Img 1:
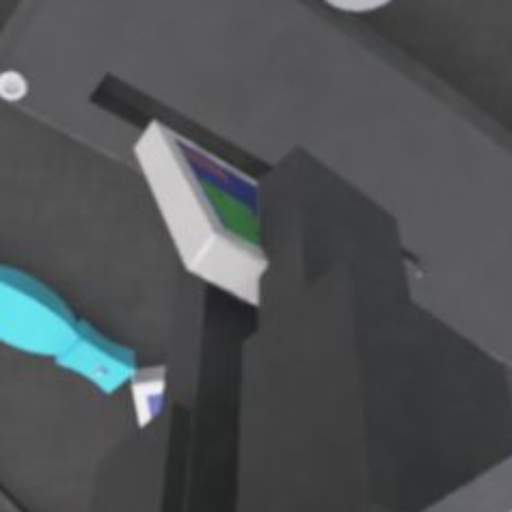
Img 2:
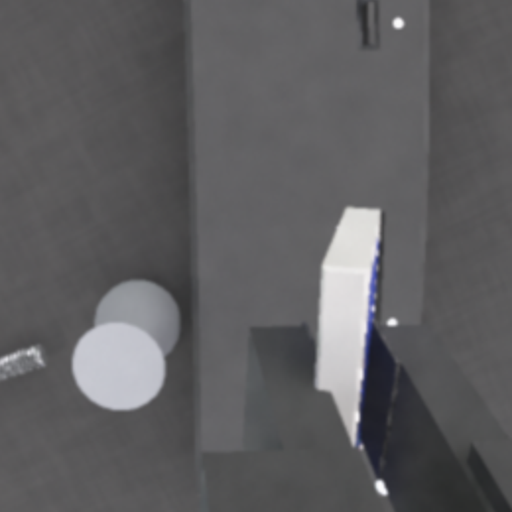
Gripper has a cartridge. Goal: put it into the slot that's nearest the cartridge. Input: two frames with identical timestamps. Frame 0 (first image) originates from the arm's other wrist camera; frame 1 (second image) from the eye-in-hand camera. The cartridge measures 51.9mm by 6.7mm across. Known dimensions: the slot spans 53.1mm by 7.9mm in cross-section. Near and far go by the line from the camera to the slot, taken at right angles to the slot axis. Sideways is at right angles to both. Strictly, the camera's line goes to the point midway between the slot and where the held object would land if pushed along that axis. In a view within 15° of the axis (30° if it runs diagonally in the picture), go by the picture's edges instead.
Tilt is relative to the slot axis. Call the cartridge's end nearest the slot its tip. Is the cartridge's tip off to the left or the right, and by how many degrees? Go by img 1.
The left, 8°
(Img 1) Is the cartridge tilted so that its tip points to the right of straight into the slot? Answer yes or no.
no
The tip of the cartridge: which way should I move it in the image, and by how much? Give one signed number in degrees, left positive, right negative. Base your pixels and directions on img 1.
-8°
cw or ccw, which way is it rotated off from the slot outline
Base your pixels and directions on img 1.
cw
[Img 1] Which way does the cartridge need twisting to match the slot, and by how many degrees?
Counterclockwise, 2°
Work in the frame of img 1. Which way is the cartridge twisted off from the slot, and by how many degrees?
Clockwise, 2°
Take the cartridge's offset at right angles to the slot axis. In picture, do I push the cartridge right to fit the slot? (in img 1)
No
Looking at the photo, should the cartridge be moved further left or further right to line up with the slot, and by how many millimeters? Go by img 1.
Further left, 7.5 mm
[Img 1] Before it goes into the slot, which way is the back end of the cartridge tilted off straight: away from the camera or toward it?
The back end is tilted 7° toward the camera.
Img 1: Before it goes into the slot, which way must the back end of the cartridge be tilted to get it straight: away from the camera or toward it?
The back end must be tilted 7° away from the camera.
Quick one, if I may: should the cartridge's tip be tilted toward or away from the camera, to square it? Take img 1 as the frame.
Toward
